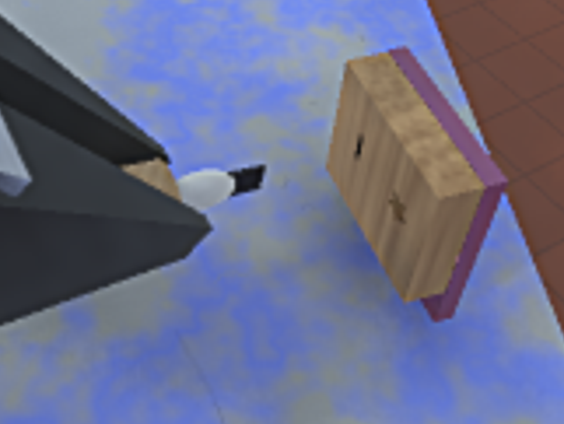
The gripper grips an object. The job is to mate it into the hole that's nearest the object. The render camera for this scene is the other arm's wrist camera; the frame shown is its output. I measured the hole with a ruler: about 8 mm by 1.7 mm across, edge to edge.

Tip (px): (261, 176)
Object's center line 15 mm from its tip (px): (202, 190)
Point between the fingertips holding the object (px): (177, 201)
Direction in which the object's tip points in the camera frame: [0.89, -0.17, 0.42]
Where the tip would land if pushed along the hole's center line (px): (359, 153)
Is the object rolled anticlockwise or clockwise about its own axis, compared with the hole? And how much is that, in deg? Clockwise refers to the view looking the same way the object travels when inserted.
Unclear from this view: somewhere between 39° clockwise and 10° anticlockwise. A closer look or another angle would help.
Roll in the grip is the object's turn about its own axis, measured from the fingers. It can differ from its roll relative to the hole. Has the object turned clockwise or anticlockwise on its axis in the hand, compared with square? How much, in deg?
Can't tell exactly from this view: probably between 20° clockwise and 28° anticlockwise. I'd look again from closer, or from another side.
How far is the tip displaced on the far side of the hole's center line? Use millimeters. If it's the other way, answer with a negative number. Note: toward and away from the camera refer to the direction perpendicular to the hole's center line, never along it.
0.9
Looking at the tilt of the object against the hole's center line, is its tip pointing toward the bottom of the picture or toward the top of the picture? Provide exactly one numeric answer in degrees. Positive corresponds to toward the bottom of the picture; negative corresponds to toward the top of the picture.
0
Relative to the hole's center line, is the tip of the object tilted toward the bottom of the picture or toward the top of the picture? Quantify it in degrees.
0°
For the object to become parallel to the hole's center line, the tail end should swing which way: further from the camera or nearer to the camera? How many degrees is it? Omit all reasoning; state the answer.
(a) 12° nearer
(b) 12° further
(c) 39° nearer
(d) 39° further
b
